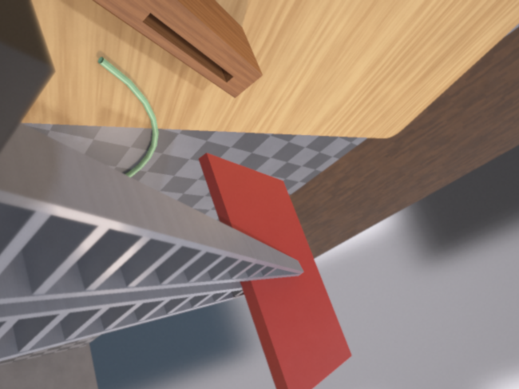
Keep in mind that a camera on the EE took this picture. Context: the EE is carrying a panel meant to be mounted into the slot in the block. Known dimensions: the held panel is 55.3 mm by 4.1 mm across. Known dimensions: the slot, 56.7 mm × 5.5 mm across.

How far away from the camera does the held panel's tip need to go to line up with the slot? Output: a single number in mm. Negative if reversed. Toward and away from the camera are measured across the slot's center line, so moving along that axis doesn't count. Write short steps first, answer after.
Leading end at (247, 171), slot at (194, 52)
Gap along the axis ≈ 74.8 mm
Pushed straight in, it lands at (198, 39)
Its miss has a component of 11.3 px nearer to the camera
Scale that way ≈ 1.76 px/mm
Offset = 11.3 / 1.76 = 6.4 mm
Answer: 6.4
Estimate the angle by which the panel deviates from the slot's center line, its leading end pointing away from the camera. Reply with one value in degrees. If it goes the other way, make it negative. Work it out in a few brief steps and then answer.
If it were straight, the panel would be seen about 61° from end-on
It's seen about 65° from end-on
Its rear end leans 65 - 61 = 4° further from the camera, so its leading end points nearer to the camera
Answer: -4
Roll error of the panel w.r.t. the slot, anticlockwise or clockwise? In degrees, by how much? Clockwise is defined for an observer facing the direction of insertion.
0°
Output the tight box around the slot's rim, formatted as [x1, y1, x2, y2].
[142, 12, 233, 82]
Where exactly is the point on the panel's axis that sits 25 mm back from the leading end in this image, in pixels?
(267, 224)
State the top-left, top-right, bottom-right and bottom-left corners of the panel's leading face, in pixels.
(198, 158), (206, 152), (283, 180), (276, 184)
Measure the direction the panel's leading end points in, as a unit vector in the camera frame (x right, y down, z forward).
[-0.35, -0.91, 0.22]
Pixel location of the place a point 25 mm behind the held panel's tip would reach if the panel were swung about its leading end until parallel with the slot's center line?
(267, 223)
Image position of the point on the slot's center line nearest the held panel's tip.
(240, 181)
